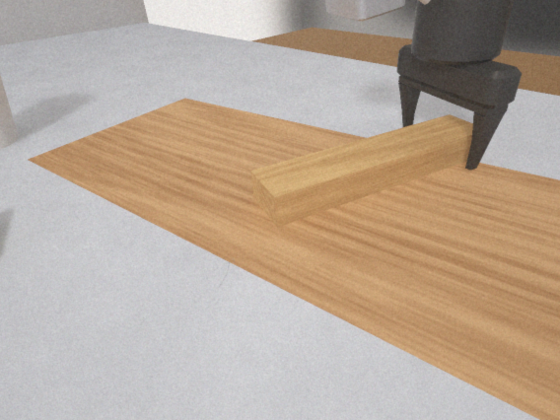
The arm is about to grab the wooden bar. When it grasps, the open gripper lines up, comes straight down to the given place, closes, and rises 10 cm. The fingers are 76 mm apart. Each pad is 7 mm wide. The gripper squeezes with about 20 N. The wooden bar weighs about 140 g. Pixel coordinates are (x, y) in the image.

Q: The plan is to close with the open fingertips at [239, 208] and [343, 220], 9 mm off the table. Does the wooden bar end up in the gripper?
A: No.
